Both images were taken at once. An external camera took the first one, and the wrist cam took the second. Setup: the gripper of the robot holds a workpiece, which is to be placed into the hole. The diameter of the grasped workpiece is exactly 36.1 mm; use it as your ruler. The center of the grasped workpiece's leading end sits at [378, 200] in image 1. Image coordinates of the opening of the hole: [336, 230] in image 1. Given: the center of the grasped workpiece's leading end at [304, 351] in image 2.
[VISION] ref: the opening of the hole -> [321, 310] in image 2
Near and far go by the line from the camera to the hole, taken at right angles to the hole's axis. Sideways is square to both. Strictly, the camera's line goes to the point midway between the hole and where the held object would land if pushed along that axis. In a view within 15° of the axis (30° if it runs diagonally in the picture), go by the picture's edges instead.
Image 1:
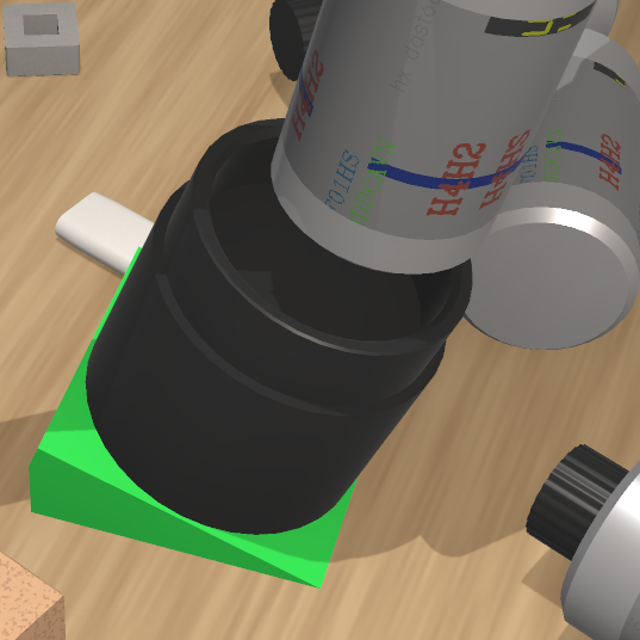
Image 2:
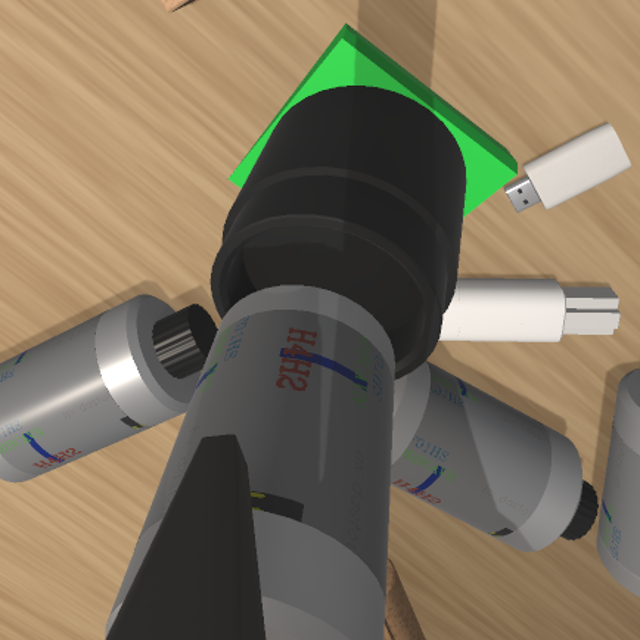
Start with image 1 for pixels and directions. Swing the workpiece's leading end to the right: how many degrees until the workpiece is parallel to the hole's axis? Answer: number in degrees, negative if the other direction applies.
-9

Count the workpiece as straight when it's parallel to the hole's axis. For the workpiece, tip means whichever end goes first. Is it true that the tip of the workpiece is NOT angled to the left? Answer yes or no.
yes
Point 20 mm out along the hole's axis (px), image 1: [388, 146]
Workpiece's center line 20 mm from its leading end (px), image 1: [416, 103]
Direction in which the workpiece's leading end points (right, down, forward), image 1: [-0.21, 0.62, 0.76]
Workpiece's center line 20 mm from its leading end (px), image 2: [289, 427]
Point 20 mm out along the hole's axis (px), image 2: [298, 384]
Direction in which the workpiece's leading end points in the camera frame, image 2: [0.18, -0.51, 0.84]
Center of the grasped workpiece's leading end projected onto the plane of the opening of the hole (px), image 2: [314, 319]
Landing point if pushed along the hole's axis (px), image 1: [355, 237]
